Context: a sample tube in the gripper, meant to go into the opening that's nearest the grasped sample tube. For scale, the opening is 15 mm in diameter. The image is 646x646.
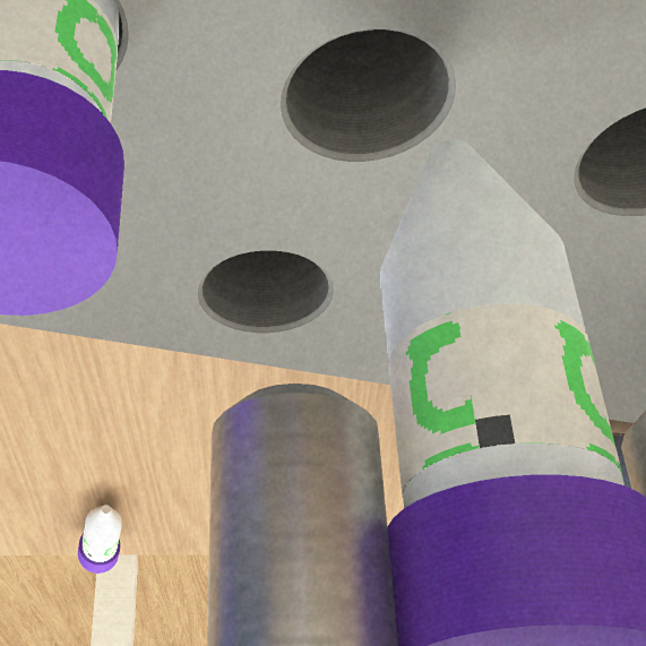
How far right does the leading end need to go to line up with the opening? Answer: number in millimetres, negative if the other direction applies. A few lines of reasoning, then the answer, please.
Leading end at (450, 154), opening at (367, 99)
Gap along the axis ≈ 7.4 mm
Pushed straight in, it lands at (439, 98)
Its miss has a component of 71.2 px right
Scale that way ≈ 11.13 px/mm
Offset = 71.2 / 11.13 = 6.4 mm
Answer: -6.4
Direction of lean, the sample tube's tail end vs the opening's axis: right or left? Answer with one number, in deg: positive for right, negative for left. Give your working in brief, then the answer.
Leading end at (450, 154)
30 mm back along its center line: (504, 461)
If it were straight, that would be at (512, 457)
The difference has a component of 8.4 px left
At about 15.01 px/mm, that's 8.4 / 15.01 = 0.6 mm
Its tail end leans asin(0.6 / 30) = 1° that way, so its leading end points right
Answer: -1
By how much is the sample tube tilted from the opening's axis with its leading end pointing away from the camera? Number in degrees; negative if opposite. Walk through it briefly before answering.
If it were straight, the sample tube would be seen about 46° from end-on
It's seen about 47° from end-on
Its tail end leans 47 - 46 = 1° farther from the camera, so its leading end points closer to the camera
Answer: -1
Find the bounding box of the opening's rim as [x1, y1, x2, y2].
[286, 34, 449, 157]
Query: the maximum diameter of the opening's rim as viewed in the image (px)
165 px
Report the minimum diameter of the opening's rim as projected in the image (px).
121 px
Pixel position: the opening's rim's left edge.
(288, 117)
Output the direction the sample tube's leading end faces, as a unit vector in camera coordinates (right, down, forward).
[0.04, -0.81, 0.58]
